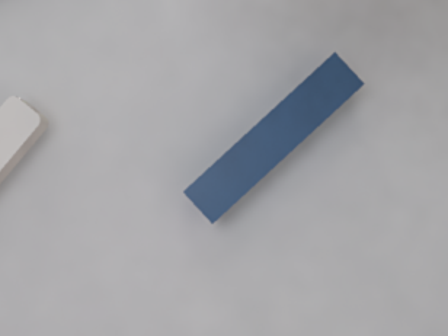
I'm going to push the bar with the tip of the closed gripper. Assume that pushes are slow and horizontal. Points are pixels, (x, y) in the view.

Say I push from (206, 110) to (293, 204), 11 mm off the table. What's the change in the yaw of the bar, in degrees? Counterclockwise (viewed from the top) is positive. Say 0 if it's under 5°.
53
